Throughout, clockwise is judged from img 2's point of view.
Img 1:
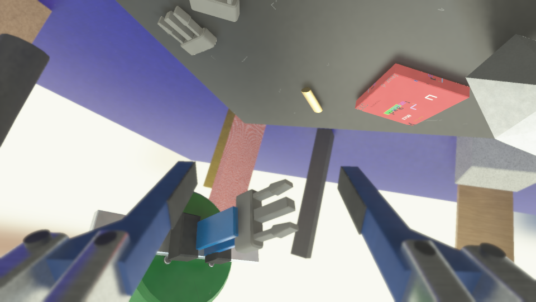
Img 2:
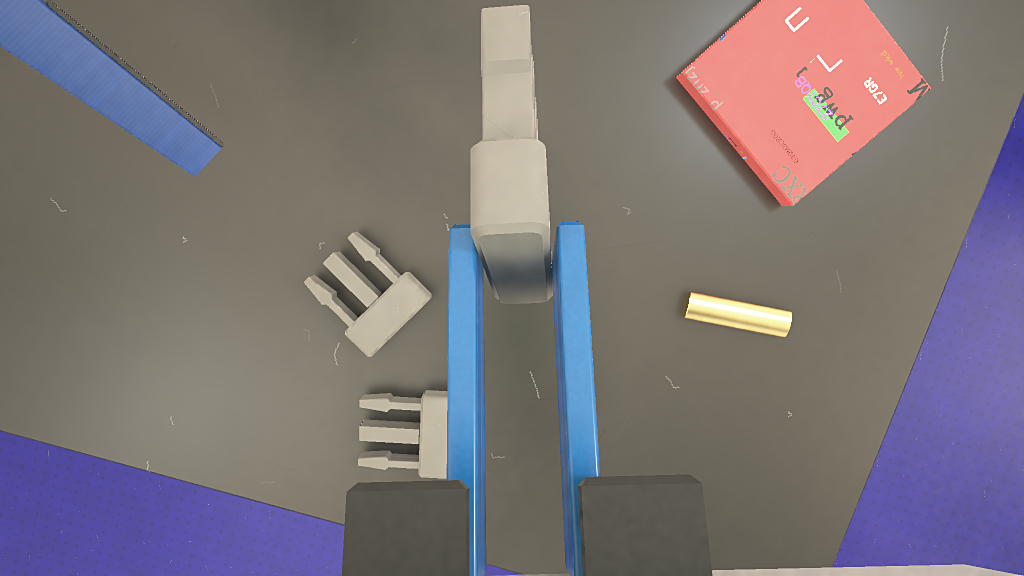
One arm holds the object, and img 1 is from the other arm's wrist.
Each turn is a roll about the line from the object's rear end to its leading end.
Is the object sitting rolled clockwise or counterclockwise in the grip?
Counterclockwise
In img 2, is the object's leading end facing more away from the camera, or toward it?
Away
